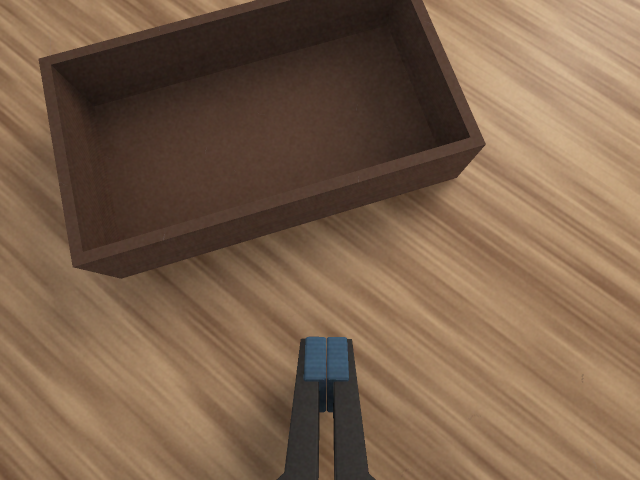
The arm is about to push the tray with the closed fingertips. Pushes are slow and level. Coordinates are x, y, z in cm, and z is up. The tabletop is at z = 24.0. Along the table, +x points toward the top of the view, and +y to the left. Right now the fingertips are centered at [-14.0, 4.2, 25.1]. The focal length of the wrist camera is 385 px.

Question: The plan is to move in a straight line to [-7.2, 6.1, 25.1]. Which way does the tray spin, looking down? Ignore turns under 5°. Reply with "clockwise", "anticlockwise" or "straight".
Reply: straight

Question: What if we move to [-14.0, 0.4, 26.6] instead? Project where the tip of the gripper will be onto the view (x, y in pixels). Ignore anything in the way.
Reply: [450, 357]

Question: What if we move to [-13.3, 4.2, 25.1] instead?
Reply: [326, 333]
